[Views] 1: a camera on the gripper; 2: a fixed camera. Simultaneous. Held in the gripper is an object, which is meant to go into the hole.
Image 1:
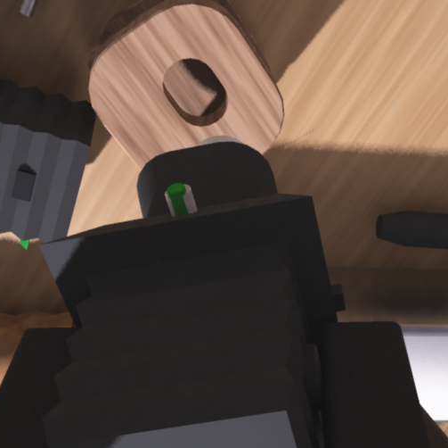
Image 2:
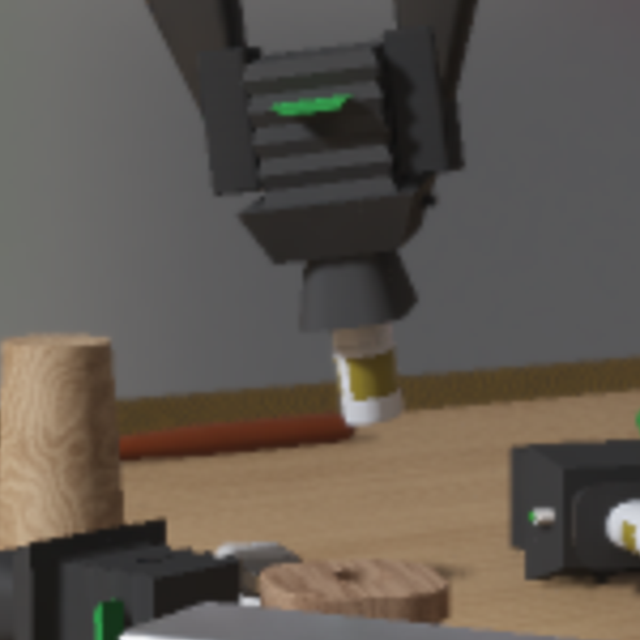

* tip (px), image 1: (225, 171)
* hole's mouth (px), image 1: (195, 93)
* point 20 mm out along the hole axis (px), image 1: (201, 128)
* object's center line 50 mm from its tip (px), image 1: (207, 383)
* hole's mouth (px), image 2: (365, 576)
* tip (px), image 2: (374, 416)
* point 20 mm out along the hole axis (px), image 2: (365, 471)
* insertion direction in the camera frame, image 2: [-0.01, 0.98, 0.20]
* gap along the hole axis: 30.9 mm
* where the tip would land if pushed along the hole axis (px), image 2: (374, 580)
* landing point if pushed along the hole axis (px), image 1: (213, 109)
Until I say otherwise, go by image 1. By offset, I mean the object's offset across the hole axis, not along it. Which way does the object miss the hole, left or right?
right
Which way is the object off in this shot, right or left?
It's off to the right.
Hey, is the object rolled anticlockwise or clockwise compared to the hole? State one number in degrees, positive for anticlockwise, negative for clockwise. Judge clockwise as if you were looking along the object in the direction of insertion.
-20.1
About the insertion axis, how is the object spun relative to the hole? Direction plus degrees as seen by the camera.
CW 20.1°
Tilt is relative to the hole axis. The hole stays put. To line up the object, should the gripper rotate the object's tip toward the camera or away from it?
Rotate the tip 4.7° away from the camera.
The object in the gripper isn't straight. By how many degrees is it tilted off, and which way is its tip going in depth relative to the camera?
4.7°, tip toward the camera
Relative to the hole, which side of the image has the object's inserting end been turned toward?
Right
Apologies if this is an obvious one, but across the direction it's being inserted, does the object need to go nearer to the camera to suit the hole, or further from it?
nearer
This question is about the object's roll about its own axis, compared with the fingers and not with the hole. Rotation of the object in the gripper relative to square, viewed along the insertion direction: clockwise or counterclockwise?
Counterclockwise
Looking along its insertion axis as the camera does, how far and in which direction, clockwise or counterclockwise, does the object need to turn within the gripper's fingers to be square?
It needs to turn 10.6° clockwise in the fingers.
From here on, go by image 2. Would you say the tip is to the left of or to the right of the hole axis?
right
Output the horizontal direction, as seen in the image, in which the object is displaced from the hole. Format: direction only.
right
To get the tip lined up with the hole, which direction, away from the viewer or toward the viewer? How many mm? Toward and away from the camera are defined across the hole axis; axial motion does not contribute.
away, 4.6 mm
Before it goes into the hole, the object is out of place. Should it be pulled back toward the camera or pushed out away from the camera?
Pushed out
